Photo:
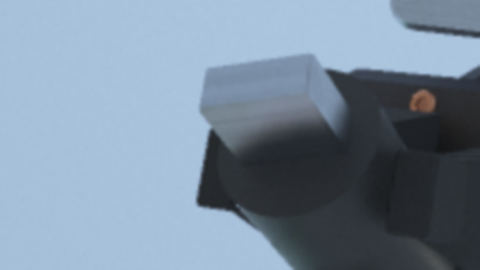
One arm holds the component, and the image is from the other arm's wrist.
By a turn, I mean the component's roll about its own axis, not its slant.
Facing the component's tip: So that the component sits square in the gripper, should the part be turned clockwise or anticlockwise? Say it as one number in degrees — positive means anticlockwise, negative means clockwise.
-15
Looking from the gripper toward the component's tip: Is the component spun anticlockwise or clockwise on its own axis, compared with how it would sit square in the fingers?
Clockwise
